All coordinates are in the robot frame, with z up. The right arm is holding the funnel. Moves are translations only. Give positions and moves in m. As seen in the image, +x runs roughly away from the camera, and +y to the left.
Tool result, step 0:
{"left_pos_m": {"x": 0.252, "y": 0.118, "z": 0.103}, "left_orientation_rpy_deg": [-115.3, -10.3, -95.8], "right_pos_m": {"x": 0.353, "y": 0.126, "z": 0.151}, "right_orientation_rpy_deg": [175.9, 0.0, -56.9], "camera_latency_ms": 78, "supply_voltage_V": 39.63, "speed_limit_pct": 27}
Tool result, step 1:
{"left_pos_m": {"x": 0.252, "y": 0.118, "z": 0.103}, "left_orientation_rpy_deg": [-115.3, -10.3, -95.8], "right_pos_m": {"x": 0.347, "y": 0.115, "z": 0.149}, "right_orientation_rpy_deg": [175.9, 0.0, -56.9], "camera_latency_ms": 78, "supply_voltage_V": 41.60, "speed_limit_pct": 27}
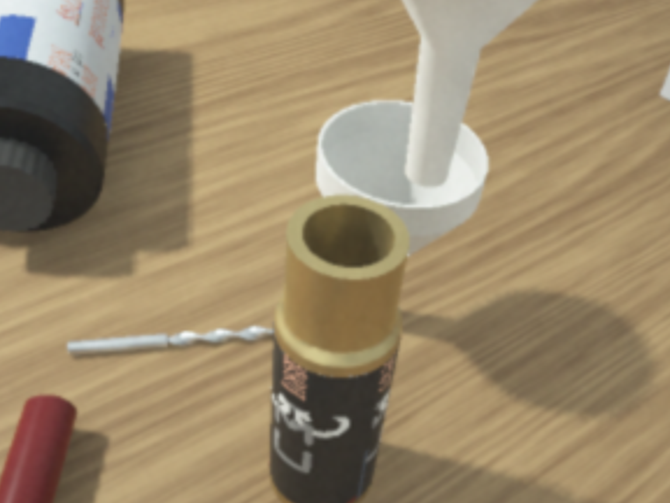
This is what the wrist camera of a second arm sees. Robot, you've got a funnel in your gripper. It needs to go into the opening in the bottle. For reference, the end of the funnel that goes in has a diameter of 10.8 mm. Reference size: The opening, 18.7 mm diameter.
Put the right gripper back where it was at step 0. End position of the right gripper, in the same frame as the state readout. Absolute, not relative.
{"x": 0.353, "y": 0.126, "z": 0.151}
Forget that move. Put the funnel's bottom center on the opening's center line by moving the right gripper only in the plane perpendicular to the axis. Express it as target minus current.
{"x": -0.008, "y": 0.015, "z": 0.000}
